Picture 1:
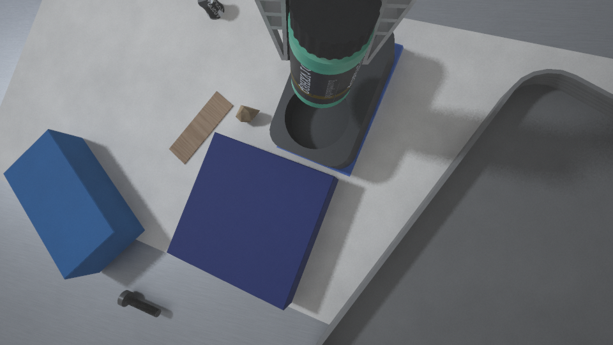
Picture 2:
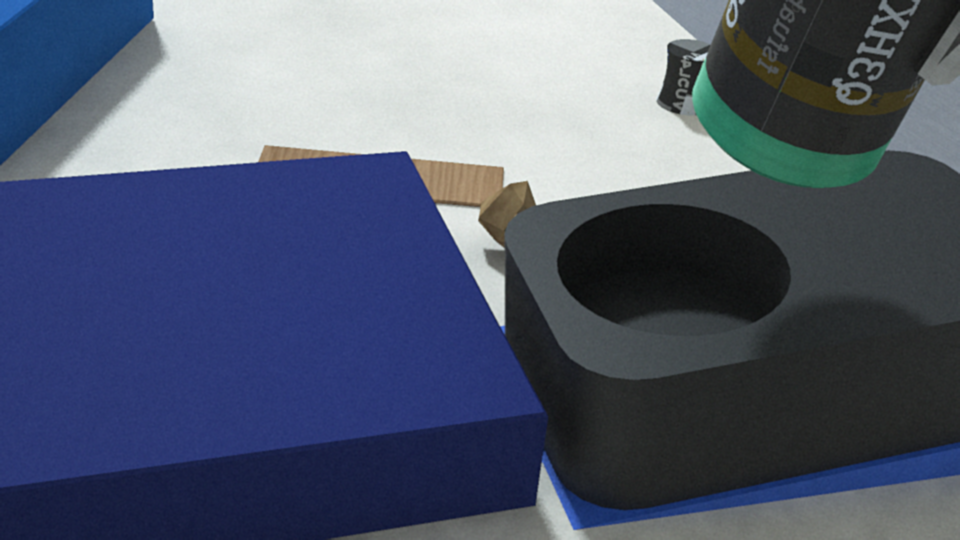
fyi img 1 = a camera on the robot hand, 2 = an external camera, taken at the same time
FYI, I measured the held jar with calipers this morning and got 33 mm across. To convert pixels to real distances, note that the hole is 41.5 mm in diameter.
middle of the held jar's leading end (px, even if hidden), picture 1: (321, 79)
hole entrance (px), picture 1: (316, 116)
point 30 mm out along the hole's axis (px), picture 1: (303, 105)
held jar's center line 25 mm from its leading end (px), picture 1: (324, 59)
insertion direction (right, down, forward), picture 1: [0.25, 0.04, 0.97]
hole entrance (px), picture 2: (672, 265)
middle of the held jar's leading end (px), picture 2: (782, 129)
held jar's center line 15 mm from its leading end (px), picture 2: (816, 57)
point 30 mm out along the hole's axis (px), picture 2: (685, 116)
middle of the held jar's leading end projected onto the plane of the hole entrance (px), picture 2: (764, 259)
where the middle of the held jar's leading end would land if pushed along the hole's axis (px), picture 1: (330, 92)
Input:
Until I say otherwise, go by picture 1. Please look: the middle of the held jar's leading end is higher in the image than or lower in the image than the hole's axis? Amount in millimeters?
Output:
higher, 14.2 mm
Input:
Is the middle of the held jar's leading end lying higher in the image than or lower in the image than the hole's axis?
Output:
higher
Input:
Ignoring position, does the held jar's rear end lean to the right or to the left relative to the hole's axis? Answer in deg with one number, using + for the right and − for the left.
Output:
+15.8
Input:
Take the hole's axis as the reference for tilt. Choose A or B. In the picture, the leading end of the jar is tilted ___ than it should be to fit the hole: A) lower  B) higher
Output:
A
